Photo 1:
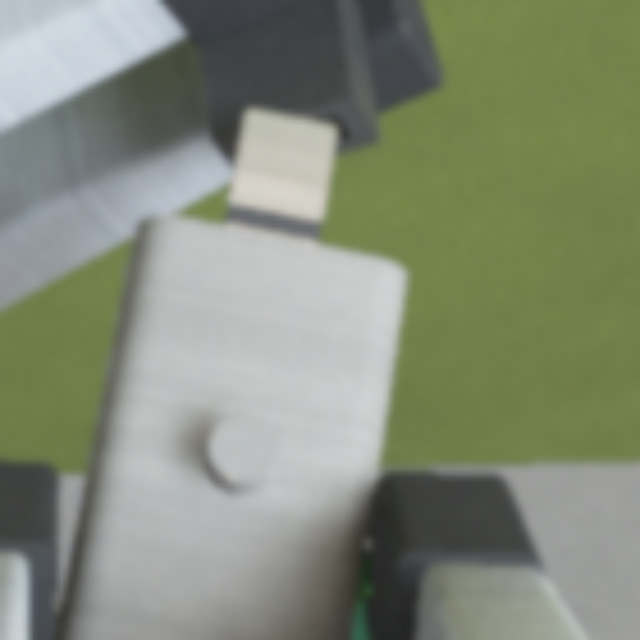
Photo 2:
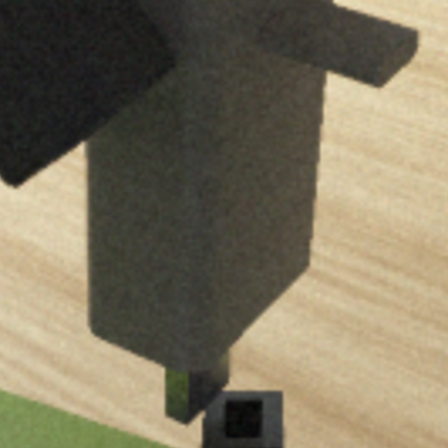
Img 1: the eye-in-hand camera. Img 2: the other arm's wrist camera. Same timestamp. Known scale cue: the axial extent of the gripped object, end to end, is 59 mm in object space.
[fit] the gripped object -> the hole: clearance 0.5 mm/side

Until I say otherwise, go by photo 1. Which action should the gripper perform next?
Swing the gripped object's rear end 16.0 deg right and 6.0 deg to the near side, pivoting on its tip. Turn it 29.9 deg counterclockwise, as seen from its rear end. Shift the gripped object 4.1 mm to the far side. Then guide it straight in.
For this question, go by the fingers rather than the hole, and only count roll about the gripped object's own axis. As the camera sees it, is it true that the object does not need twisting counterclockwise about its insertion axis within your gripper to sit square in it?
No
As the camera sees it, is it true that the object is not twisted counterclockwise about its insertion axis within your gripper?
Yes
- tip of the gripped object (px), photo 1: (290, 123)
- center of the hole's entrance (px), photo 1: (296, 141)
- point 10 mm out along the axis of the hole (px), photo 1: (312, 248)
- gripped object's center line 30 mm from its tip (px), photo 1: (226, 488)
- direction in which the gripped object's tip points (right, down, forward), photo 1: [0.18, -0.91, 0.37]
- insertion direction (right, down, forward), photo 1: [-0.08, -0.86, 0.50]
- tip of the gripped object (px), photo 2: (197, 400)
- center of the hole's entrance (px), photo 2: (243, 417)
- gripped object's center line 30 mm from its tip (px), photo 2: (208, 110)
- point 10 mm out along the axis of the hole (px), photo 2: (246, 312)
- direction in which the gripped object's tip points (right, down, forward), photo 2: [0.00, 0.76, 0.65]
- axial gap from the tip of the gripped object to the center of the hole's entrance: 1.1 mm
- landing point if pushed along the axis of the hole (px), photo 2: (197, 412)
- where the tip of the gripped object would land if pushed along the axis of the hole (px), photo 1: (288, 111)
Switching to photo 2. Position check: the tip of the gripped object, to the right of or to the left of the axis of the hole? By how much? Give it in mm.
left, 4.1 mm
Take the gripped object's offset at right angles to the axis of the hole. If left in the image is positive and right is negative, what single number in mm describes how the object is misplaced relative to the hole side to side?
+4.1 mm
